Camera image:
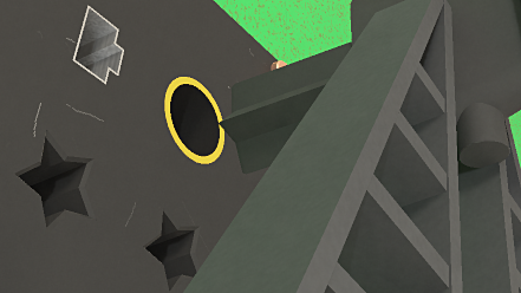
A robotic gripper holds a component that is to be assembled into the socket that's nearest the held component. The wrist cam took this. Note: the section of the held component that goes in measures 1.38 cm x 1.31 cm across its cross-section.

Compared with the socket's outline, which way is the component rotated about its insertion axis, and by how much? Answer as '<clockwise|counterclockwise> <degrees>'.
counterclockwise 2

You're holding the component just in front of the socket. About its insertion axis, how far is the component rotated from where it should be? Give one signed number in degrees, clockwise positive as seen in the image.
-2°

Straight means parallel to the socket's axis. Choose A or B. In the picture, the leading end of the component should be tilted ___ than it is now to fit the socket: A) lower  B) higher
A

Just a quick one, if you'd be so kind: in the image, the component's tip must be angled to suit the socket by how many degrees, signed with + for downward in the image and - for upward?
+2°

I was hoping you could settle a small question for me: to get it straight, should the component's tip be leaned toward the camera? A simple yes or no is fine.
No

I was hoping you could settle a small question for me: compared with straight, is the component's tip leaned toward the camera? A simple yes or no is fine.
Yes

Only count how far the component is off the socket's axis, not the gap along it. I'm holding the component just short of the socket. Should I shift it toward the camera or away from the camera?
I should shift it toward the camera.

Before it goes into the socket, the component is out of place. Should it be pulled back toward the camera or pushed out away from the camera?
Pulled back

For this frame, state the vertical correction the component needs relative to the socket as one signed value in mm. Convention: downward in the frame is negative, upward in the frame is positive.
+3.1 mm

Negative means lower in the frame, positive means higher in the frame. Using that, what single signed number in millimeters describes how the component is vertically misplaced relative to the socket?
-3.1 mm

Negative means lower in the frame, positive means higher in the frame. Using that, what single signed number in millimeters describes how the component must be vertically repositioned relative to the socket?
+3.1 mm
